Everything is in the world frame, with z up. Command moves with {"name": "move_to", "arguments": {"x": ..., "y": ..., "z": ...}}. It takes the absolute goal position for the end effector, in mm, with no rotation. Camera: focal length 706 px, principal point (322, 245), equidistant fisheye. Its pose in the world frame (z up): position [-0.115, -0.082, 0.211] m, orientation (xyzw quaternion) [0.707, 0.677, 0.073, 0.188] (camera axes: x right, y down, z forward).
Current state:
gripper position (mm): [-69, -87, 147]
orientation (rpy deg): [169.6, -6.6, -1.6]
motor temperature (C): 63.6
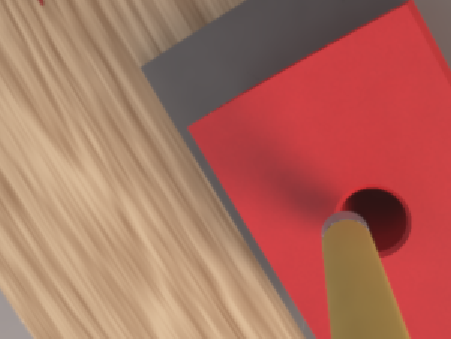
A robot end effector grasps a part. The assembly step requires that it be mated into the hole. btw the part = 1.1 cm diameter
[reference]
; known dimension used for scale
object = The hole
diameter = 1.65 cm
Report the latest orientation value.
[169.6, -6.6, -1.6]
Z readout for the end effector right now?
147
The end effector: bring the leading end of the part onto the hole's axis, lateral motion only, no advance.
{"name": "move_to", "arguments": {"x": -69, "y": -81, "z": 147}}
